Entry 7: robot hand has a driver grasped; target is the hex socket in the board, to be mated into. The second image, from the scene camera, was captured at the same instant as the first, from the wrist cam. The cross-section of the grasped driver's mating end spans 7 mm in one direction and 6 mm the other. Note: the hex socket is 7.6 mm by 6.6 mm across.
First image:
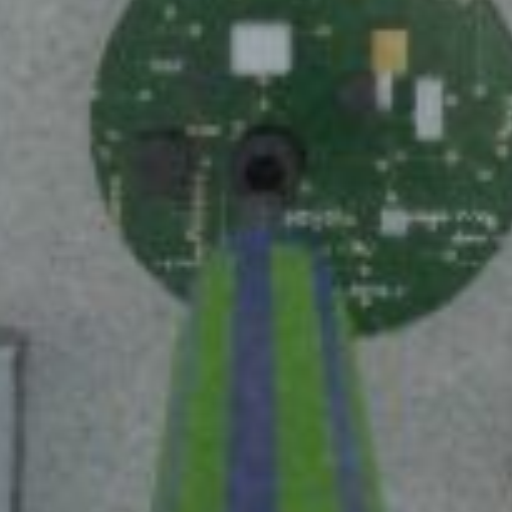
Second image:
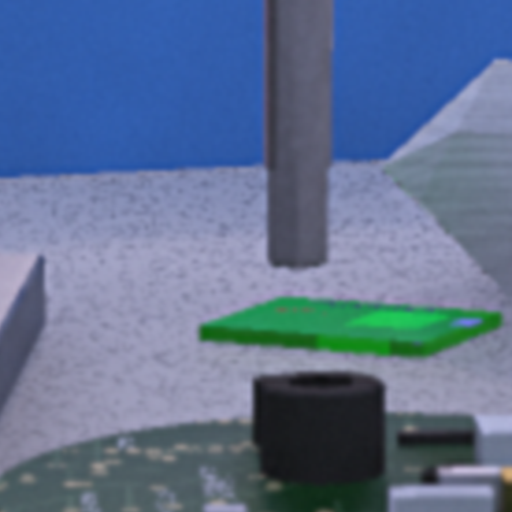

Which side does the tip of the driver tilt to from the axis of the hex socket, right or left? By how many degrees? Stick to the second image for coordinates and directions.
Left, 0.6 deg
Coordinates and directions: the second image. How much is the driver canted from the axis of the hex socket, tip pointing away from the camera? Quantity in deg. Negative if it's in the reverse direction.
4.8
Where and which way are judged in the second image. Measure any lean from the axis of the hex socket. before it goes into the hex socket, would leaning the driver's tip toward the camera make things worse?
no
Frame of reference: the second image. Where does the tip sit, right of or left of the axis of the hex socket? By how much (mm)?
Left, 2.4 mm
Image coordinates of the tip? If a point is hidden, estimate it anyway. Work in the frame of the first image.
[261, 210]
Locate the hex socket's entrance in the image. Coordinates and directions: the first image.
[264, 173]
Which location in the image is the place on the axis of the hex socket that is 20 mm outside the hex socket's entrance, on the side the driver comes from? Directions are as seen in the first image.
[254, 211]
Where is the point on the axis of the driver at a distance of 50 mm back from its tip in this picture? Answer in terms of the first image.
[263, 337]
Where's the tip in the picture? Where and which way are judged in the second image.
[297, 262]
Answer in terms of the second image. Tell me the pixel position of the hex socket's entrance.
[321, 381]
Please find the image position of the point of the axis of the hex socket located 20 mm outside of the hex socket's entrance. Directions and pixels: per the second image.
[320, 187]
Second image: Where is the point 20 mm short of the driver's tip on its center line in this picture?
[297, 67]
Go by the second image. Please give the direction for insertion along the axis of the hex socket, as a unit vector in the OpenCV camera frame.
[0.03, 0.98, 0.20]
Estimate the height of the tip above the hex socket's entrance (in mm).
12.5 mm
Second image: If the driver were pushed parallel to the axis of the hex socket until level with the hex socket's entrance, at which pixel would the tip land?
[298, 383]
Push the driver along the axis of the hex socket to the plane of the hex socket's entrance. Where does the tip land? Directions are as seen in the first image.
[267, 187]
